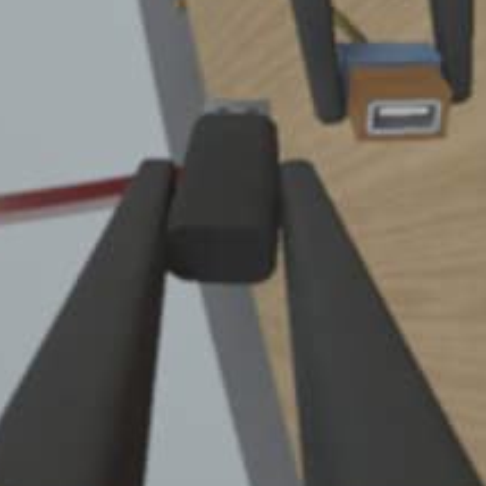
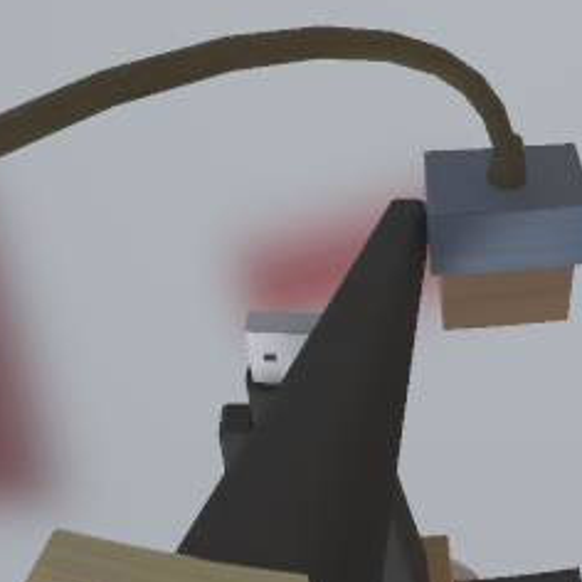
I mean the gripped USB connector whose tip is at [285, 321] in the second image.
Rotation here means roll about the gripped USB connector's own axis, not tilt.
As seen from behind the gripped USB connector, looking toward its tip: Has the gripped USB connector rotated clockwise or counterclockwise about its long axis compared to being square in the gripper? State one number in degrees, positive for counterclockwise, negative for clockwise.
0
